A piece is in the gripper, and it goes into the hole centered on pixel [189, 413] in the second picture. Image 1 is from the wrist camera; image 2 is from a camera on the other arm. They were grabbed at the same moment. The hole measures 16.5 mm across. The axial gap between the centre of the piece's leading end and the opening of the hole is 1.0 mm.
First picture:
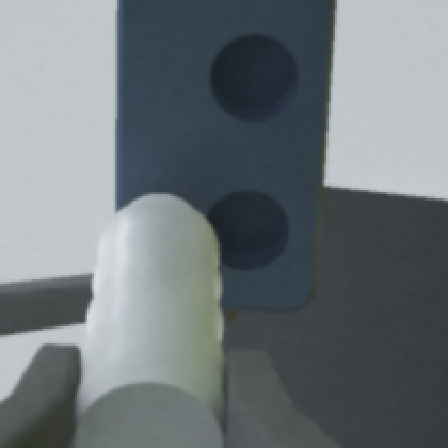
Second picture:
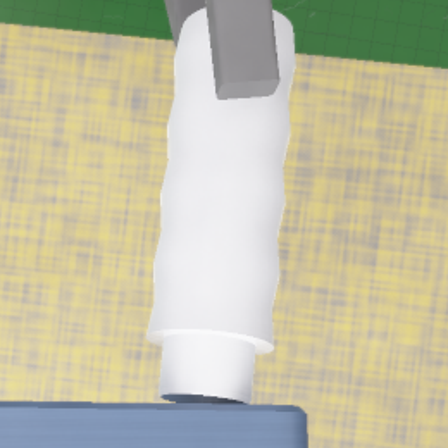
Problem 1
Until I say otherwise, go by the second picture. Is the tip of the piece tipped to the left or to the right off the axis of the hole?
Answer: Left
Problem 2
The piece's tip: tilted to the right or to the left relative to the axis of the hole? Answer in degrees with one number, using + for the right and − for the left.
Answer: -6
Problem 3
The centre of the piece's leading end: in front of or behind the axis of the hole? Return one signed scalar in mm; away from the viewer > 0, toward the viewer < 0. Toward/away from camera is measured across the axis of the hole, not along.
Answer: -17
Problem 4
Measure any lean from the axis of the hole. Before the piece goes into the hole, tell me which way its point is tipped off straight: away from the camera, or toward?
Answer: Toward
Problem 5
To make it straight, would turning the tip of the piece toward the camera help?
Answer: No
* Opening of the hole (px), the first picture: (246, 231)
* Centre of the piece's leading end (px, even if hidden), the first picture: (159, 230)
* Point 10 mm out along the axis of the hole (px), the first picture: (247, 248)
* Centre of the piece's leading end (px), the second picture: (204, 401)
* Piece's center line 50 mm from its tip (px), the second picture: (227, 135)
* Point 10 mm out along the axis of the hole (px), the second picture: (188, 362)
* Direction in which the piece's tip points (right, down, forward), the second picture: [-0.12, 0.97, -0.19]
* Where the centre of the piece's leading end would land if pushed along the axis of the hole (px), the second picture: (204, 407)
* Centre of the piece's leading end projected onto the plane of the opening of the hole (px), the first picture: (160, 228)
